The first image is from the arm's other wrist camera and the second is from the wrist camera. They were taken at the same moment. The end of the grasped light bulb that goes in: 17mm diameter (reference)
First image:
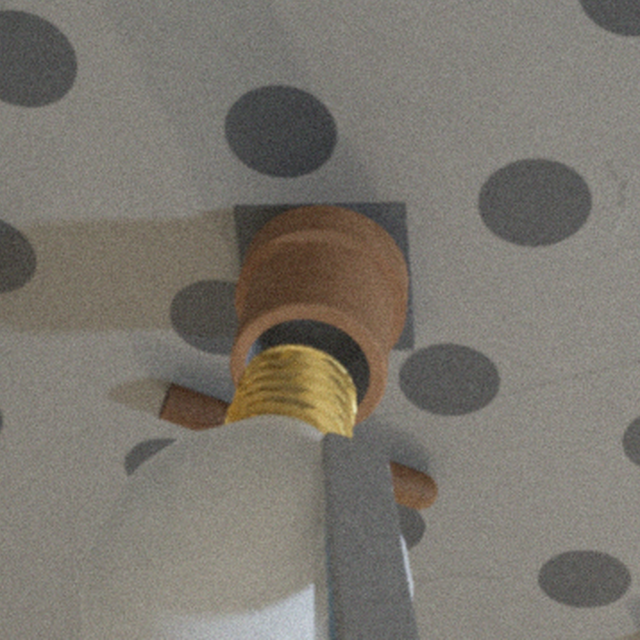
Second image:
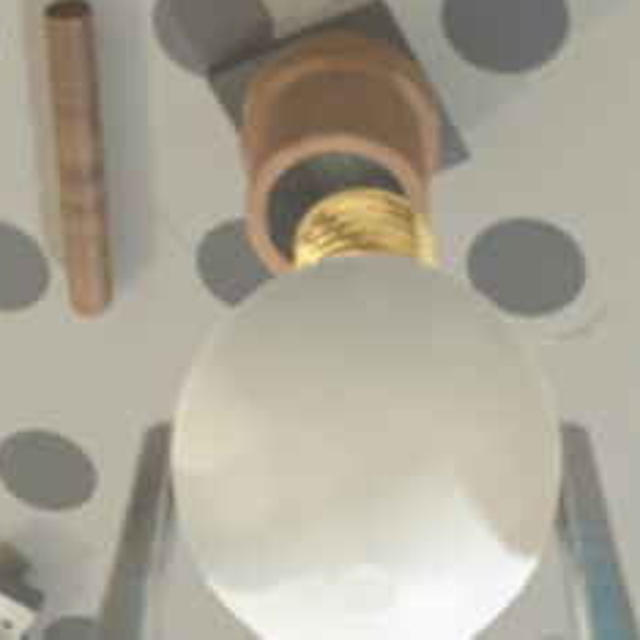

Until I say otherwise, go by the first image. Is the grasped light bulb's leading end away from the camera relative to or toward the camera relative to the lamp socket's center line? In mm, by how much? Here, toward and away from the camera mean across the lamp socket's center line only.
toward, 3.6 mm
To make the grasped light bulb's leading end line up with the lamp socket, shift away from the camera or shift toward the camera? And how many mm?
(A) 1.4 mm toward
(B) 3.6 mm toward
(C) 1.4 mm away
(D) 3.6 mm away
D
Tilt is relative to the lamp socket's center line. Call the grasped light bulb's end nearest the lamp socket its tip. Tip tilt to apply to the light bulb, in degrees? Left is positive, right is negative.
+2°
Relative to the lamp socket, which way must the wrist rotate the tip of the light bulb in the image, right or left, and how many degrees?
Left, 2 degrees
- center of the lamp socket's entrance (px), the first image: (307, 372)
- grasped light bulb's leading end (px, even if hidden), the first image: (297, 392)
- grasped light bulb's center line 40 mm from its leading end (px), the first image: (245, 601)
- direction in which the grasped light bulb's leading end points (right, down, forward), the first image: [0.16, -0.39, 0.91]
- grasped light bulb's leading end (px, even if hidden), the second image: (363, 247)
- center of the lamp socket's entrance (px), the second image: (337, 216)
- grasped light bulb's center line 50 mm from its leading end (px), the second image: (367, 532)
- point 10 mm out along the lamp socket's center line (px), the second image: (336, 259)
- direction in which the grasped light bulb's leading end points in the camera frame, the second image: [-0.01, -0.30, 0.95]
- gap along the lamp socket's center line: 10.1 mm
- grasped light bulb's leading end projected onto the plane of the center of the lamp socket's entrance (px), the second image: (363, 204)
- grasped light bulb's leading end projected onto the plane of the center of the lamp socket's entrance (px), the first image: (305, 351)
